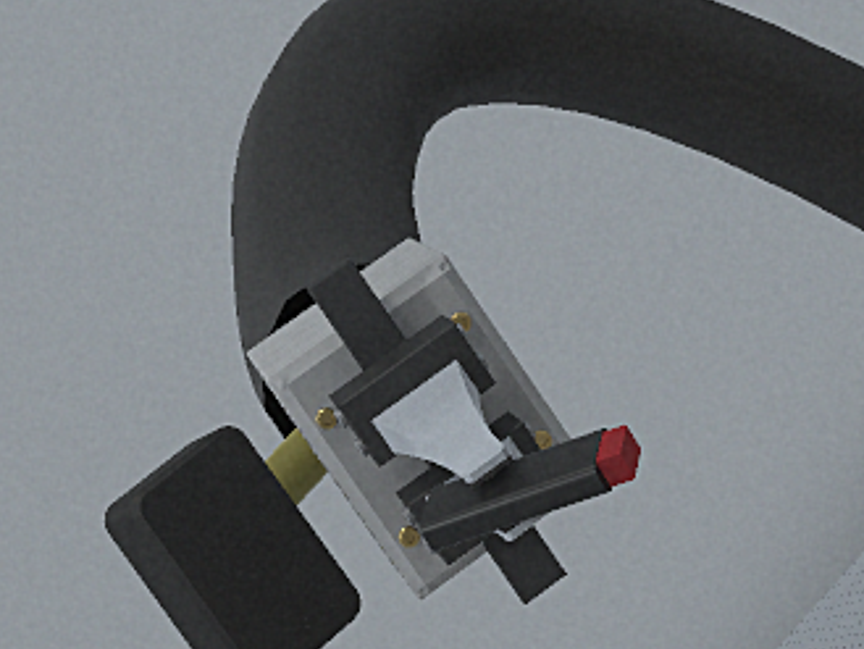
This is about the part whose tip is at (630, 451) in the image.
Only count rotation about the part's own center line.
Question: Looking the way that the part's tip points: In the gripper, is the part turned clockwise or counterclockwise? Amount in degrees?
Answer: 11 degrees clockwise
